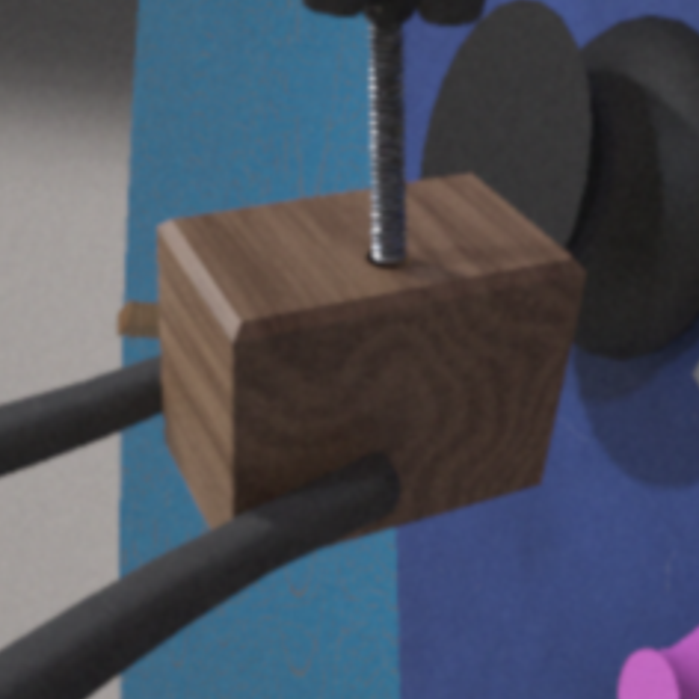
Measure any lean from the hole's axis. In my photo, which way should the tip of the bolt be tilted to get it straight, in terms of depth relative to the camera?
Away from the camera

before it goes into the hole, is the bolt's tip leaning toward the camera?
yes

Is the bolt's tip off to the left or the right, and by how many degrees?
The right, 6°
